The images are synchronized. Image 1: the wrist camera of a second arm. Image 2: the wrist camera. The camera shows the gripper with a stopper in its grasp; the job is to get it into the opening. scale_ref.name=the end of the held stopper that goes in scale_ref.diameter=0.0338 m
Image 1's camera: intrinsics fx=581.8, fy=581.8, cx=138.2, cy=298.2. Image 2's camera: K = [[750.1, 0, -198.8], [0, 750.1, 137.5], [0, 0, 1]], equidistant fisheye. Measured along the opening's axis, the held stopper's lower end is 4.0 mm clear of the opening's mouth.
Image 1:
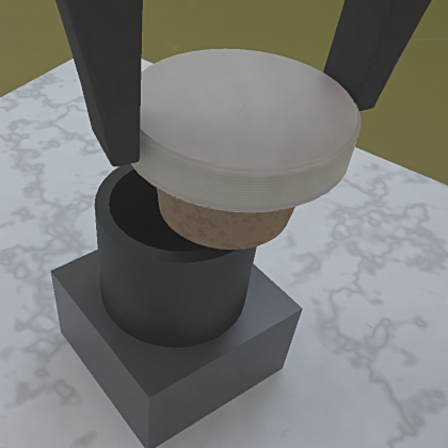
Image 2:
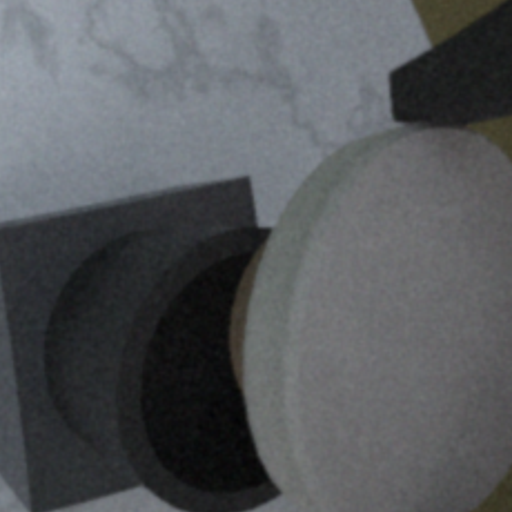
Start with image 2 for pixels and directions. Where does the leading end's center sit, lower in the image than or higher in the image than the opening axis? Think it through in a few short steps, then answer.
Leading end at (318, 323), opening at (247, 375)
Gap along the axis ≈ 4.0 mm
Pushed straight in, it lands at (302, 321)
Its miss has a component of 65.4 px up in the image
Scale that way ≈ 7.23 px/mm
Offset = 65.4 / 7.23 = 9.0 mm
Answer: Higher
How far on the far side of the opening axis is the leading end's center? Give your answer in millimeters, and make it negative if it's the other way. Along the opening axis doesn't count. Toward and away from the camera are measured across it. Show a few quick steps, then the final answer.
Image 2: leading end at (318, 323), opening at (247, 375)
Image 1: leading end at (223, 205), opening at (178, 202)
Let g be the gap along the axis, d the offset away from image 2's camera, and s the offset downward in image 2
s ≈ -9.0 mm
In image 2 it looks 7.7 mm out along the axis: 0.57 g + 0.82 d + 0.06 s = 7.7
In image 1 it looks -0.1 mm out along the axis: 0.77 g - 0.63 d - 0.15 s = -0.1
Solving: g = 4.0 mm, d = 7.2 mm
Answer: 7.2
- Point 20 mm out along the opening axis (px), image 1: (183, 130)
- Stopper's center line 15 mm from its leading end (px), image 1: (232, 149)
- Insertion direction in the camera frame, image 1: [0.00, 0.65, 0.76]
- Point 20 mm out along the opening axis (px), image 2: (335, 402)
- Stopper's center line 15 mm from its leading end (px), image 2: (388, 331)
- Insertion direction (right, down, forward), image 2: [0.02, 0.12, 0.99]
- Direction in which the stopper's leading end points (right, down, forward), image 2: [0.03, 0.15, 0.99]
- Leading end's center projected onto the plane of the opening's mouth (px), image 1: (222, 218)
